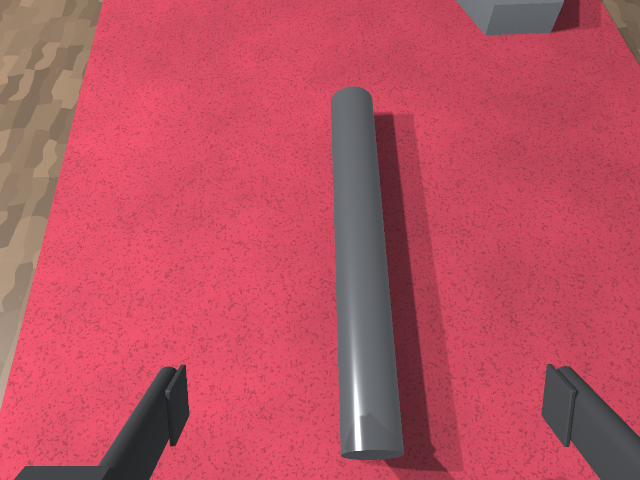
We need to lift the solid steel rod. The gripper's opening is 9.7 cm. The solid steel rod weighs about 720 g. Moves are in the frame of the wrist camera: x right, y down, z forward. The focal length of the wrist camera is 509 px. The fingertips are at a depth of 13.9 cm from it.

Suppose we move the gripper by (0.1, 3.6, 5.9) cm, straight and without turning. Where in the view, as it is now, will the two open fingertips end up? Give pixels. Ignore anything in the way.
(229, 438) and (478, 438)

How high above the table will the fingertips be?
1.7 cm

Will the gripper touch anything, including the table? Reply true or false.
false

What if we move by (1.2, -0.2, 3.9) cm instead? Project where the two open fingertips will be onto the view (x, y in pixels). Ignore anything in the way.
(251, 352) and (528, 351)

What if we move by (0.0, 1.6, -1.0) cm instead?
(177, 465) and (561, 466)
